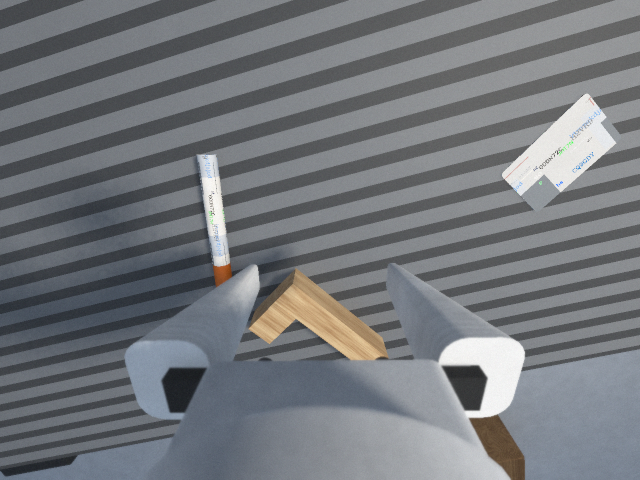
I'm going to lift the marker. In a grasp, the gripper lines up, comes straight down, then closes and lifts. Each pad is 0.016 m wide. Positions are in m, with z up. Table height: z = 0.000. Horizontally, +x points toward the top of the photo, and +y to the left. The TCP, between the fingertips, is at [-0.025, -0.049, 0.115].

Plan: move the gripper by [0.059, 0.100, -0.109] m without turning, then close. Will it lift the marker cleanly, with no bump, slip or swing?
Yes
